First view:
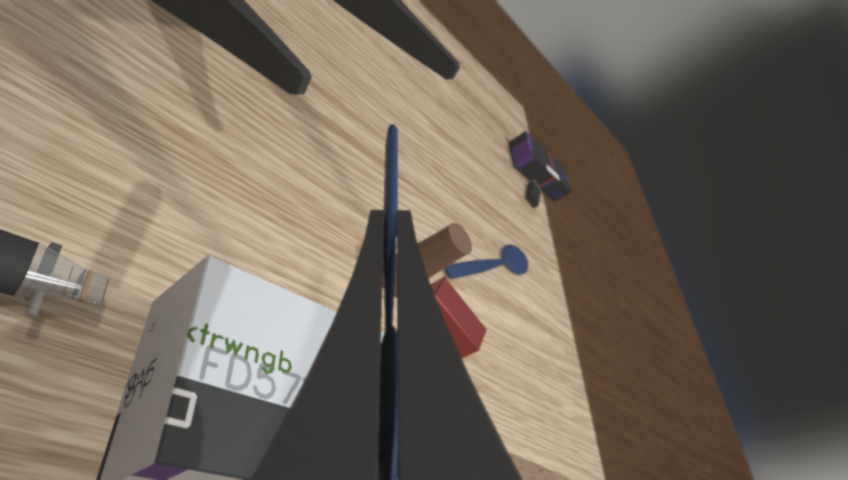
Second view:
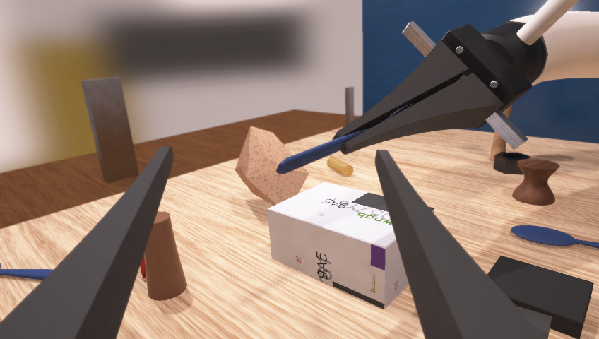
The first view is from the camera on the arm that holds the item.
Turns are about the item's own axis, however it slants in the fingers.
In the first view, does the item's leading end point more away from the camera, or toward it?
Away
